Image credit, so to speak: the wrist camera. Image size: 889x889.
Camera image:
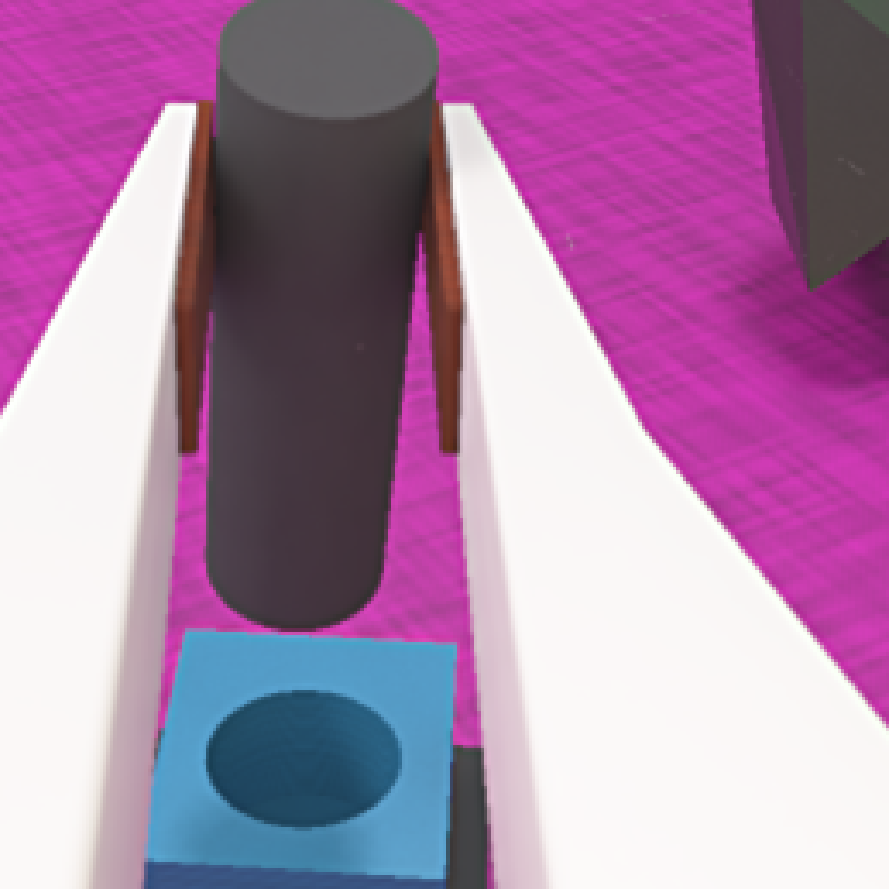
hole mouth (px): (303, 756)
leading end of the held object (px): (294, 560)
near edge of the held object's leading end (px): (294, 631)
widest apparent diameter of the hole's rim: 197 px
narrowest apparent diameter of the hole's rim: 137 px
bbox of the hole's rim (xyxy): [205, 690, 401, 828]
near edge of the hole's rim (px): (304, 828)
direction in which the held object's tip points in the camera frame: [-0.05, 0.76, 0.65]
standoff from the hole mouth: 29.5 mm
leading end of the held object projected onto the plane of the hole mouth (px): (296, 758)
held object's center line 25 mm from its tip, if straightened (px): (292, 373)
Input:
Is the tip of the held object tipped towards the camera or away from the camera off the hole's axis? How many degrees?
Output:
12.1 deg away
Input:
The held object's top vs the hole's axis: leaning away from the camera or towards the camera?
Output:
towards
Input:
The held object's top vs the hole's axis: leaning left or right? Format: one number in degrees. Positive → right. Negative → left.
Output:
+2.9
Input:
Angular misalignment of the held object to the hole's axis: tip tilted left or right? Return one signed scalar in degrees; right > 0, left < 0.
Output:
-2.9
